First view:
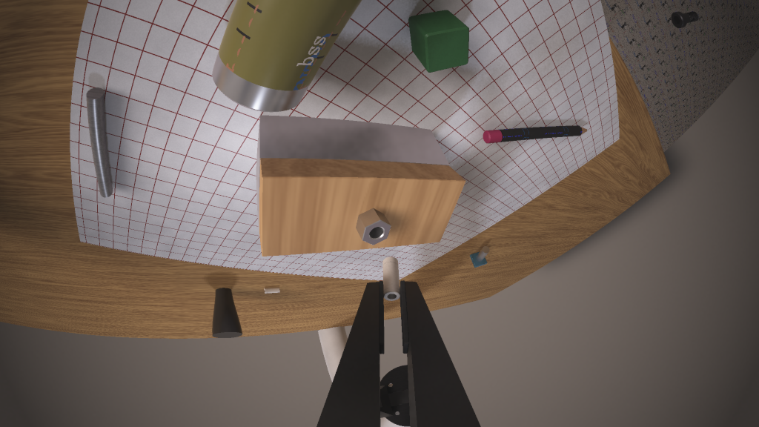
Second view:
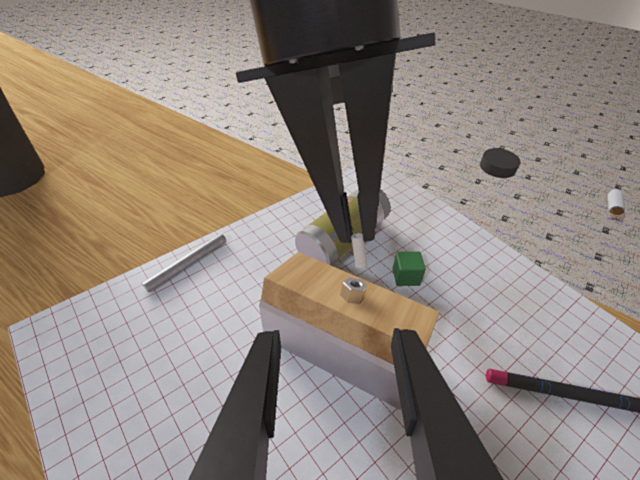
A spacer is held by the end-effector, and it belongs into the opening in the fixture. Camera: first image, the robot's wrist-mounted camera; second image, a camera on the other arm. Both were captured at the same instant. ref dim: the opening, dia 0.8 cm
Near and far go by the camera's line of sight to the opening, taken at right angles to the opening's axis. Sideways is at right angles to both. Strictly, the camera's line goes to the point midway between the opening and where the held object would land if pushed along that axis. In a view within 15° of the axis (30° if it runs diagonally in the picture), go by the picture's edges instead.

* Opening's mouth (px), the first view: (376, 233)
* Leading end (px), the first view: (390, 261)
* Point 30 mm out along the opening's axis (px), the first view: (399, 273)
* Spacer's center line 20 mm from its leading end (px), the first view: (391, 294)
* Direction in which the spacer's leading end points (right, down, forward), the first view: [-0.01, -0.64, 0.77]
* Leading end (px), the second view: (361, 265)
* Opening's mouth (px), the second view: (355, 283)
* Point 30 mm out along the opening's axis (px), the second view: (366, 246)
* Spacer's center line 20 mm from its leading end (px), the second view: (357, 237)
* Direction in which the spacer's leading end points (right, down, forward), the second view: [0.17, 0.90, 0.40]
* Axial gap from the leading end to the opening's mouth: 18.1 mm
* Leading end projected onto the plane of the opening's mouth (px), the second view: (355, 287)
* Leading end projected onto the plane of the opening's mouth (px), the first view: (377, 239)

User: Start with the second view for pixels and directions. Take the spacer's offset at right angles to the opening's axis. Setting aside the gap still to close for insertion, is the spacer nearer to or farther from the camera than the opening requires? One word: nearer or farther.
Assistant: nearer

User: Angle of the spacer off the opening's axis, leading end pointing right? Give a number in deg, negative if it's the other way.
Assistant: 21
